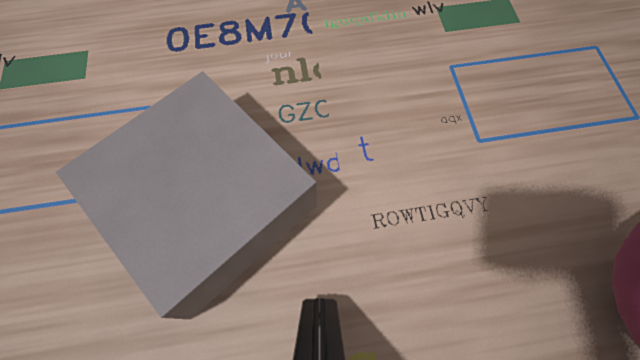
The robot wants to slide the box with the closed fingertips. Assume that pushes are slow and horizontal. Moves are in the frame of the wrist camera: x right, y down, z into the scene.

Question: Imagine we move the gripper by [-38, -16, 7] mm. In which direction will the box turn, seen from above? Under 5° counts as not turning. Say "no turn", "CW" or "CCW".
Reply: CW

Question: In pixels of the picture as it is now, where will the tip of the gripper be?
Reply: [222, 256]

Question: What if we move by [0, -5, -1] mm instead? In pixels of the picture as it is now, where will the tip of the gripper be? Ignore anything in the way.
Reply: [319, 288]
